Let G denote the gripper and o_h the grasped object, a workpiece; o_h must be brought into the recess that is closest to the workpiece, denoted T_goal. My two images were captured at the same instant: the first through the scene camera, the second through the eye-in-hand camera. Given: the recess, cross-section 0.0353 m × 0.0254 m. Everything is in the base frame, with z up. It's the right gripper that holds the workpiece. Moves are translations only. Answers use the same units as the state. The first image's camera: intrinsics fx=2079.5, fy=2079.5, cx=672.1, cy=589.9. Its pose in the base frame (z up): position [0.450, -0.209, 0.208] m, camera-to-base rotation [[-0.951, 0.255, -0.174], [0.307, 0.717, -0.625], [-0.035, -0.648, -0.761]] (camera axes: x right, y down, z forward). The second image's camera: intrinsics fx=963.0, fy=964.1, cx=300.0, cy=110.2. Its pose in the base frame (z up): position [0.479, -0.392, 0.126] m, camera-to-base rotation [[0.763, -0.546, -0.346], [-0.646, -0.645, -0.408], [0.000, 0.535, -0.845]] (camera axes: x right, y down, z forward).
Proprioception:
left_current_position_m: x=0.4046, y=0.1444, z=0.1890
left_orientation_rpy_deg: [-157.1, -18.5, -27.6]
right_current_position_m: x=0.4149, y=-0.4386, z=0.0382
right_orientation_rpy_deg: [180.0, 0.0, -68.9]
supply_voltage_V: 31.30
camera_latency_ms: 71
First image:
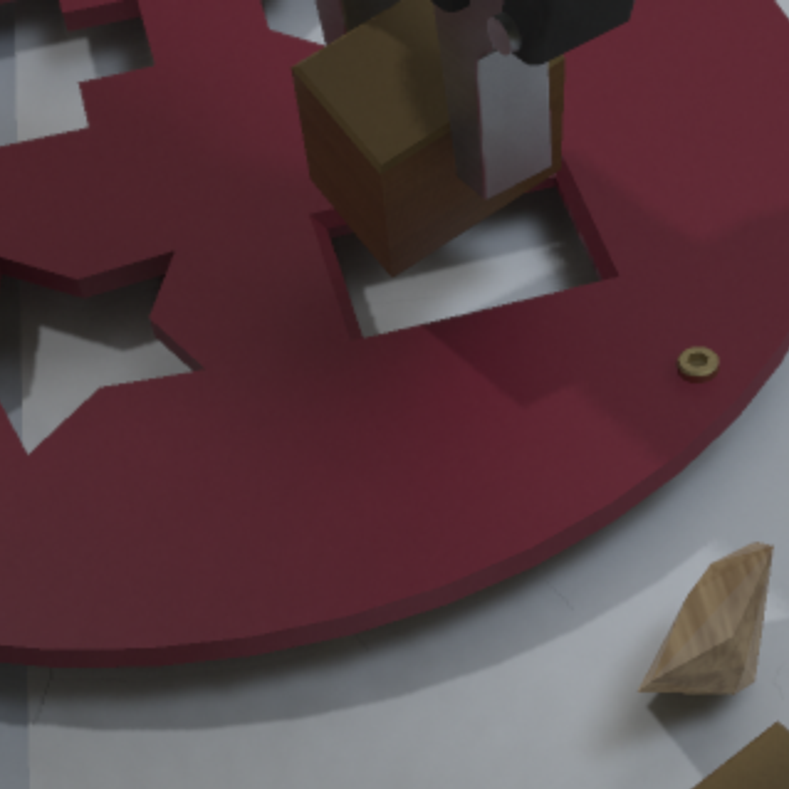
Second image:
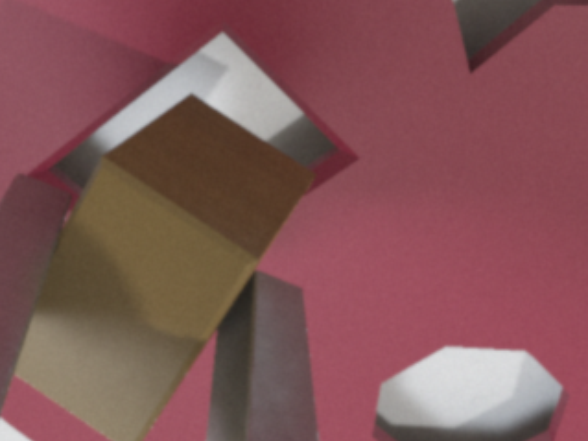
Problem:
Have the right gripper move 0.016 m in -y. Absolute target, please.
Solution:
x=0.4149, y=-0.4546, z=0.0382
